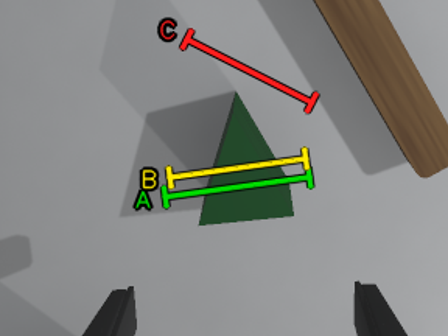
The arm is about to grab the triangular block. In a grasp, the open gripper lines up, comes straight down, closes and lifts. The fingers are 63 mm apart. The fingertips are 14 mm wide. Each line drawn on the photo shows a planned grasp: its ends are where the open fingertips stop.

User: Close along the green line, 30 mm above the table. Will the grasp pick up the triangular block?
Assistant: Yes.
